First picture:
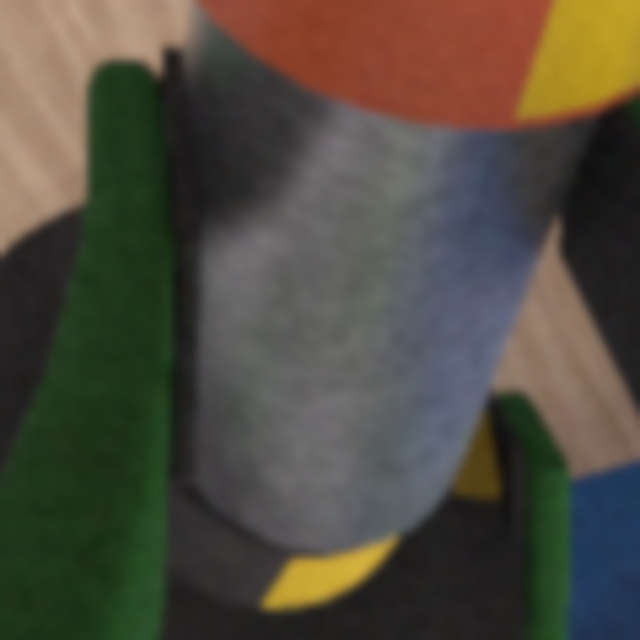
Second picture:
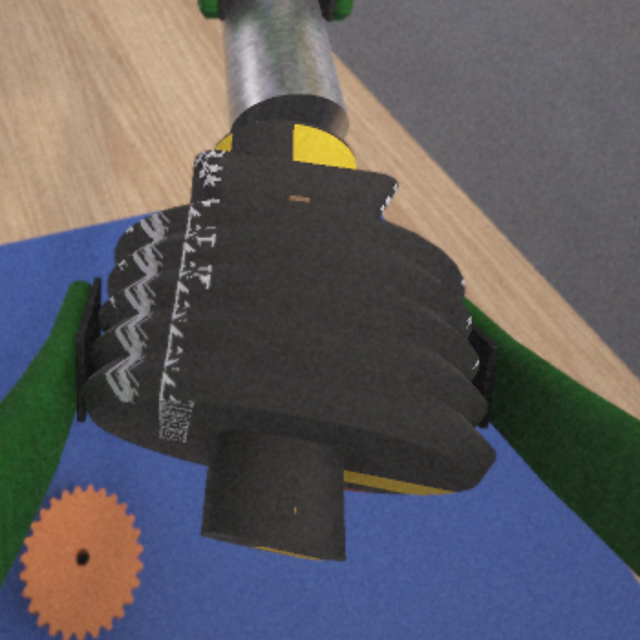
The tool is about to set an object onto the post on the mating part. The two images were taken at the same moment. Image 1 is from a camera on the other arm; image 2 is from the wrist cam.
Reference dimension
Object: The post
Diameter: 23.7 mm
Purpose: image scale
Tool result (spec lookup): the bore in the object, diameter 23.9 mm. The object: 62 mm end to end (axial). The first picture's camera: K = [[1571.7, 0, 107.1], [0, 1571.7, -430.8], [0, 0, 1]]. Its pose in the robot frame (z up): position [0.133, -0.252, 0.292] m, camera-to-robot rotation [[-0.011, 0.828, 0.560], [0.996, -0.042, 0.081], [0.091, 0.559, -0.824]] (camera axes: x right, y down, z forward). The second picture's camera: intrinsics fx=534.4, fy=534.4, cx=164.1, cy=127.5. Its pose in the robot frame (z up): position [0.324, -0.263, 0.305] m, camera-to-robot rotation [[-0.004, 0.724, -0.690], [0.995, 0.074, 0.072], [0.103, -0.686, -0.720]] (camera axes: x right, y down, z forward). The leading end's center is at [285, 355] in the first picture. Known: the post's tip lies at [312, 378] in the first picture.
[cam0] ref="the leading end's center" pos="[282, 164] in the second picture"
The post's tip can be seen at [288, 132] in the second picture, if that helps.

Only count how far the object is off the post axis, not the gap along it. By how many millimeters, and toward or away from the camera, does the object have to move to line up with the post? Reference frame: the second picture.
3.4 mm toward the camera.

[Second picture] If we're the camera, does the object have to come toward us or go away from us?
toward us

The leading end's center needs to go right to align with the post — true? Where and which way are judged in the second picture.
yes

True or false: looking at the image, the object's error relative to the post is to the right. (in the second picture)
False

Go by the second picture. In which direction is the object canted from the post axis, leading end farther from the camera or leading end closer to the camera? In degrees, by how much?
farther, 2.6 degrees

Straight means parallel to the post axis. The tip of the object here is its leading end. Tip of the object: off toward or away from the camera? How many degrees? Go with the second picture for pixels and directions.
Away, 2.6°

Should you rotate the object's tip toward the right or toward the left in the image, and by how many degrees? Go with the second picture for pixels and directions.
Toward the left, 8.6°

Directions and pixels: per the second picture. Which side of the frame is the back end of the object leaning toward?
Left

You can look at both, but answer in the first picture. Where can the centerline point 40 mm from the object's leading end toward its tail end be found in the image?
[182, 544]

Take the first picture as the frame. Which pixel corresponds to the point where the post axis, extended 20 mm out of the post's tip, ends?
[287, 484]

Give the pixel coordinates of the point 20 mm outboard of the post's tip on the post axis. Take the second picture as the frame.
[303, 221]

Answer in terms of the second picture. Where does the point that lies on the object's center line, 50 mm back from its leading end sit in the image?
[269, 445]

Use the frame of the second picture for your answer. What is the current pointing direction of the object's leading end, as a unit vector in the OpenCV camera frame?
[0.17, -0.77, 0.61]

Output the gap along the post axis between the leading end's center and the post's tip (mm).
5.0 mm

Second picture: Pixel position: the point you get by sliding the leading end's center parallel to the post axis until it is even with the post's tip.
[279, 144]

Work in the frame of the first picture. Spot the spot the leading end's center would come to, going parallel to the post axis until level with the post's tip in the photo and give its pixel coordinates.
[291, 326]

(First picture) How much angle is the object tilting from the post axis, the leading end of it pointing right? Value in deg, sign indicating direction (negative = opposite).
8.5
